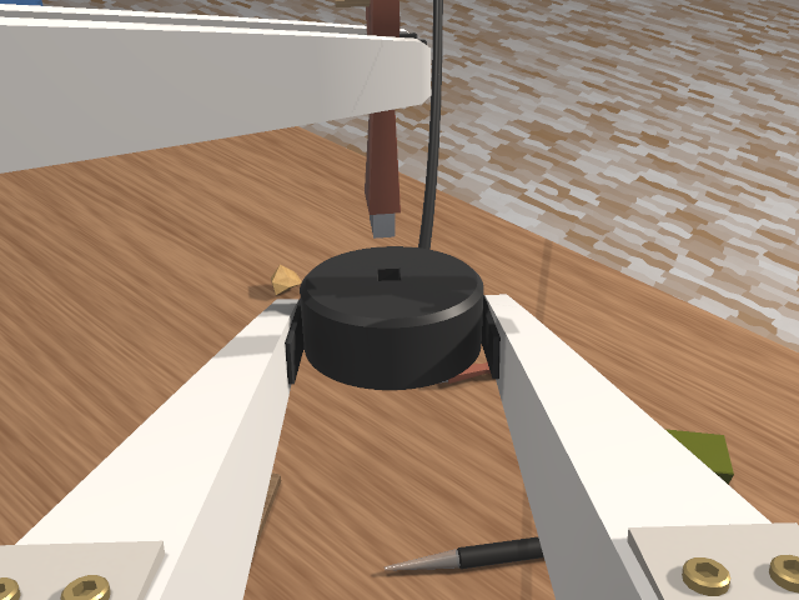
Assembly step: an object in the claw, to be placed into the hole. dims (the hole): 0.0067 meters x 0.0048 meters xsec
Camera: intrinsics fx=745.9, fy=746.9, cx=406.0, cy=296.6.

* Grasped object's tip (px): [382, 229]
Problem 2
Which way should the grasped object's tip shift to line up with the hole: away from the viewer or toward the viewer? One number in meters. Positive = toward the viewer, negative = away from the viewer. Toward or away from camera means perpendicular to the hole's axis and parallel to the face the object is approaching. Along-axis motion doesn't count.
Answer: -0.0049
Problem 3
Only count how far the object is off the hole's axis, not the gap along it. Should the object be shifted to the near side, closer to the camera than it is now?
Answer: No
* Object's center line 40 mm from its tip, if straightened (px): [377, 29]
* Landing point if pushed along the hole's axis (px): [383, 283]
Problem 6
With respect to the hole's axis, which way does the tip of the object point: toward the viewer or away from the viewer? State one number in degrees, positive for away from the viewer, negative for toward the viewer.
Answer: 14
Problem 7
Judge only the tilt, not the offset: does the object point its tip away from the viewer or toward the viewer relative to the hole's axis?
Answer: Away
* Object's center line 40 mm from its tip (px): [382, 43]
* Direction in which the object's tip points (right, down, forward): [-0.02, 0.76, 0.65]
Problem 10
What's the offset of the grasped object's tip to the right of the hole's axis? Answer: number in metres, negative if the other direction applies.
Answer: -0.0012
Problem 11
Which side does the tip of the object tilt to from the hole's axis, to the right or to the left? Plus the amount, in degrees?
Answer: Left, 1°
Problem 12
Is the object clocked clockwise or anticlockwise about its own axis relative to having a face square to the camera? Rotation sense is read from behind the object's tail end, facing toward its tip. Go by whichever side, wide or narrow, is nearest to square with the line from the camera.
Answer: Anticlockwise
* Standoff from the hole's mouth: 0.0126 m
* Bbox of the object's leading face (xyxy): [369, 220, 395, 239]
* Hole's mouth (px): [388, 273]
